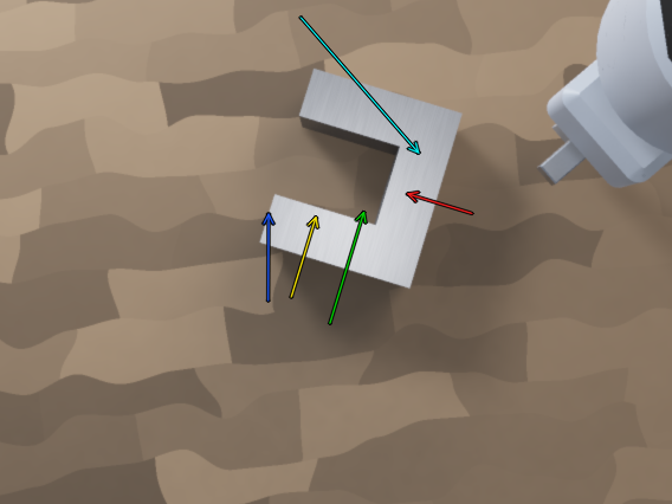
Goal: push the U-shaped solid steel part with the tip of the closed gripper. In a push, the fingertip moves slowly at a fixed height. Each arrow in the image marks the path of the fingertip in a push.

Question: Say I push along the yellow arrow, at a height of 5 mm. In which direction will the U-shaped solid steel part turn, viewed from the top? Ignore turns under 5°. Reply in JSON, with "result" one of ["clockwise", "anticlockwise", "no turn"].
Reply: {"result": "clockwise"}
